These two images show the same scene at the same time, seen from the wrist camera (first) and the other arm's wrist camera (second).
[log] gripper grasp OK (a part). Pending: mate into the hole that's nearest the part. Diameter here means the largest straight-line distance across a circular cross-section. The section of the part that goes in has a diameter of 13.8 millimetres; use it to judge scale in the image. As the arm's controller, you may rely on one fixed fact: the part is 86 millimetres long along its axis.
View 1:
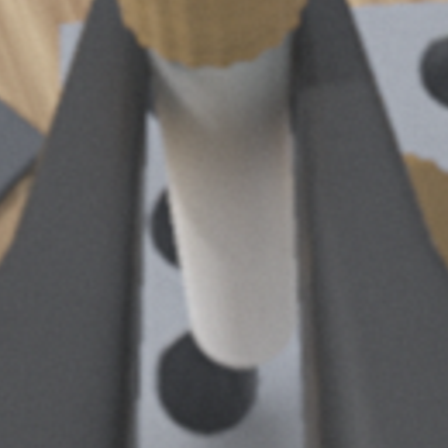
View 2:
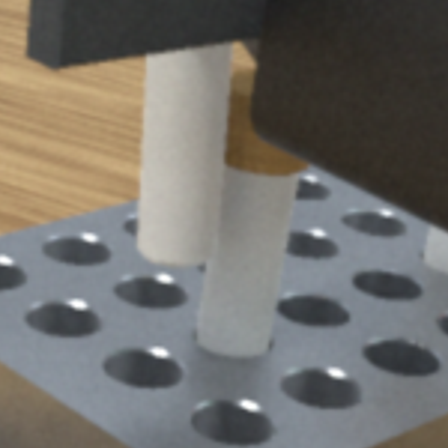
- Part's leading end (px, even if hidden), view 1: x=244, y=315
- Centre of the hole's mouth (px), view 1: x=207, y=377
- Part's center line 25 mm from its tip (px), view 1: x=235, y=227
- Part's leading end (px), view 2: x=176, y=251
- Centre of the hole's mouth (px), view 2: x=144, y=367
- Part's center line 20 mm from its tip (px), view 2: x=183, y=140
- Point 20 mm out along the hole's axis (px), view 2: x=157, y=265
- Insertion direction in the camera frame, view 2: [-0.08, 0.81, 0.57]
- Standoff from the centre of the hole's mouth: 21 mm
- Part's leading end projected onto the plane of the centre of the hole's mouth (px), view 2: x=162, y=360
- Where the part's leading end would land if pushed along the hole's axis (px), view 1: x=241, y=372

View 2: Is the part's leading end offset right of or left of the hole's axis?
Right

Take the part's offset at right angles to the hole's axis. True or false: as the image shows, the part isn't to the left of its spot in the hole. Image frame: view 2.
True

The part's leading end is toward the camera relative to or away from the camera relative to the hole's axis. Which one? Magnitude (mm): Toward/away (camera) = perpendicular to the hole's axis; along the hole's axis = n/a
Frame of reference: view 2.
Away, 4 mm

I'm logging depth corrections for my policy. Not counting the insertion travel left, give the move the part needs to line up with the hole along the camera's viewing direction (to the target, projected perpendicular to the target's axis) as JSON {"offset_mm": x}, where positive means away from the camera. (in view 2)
{"offset_mm": -4}

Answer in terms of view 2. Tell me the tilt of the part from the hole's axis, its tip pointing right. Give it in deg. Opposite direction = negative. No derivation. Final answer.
4

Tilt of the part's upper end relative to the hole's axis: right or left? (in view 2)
Left

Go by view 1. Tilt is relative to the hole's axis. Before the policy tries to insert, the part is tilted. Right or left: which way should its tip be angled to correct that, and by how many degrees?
Left, 3 degrees
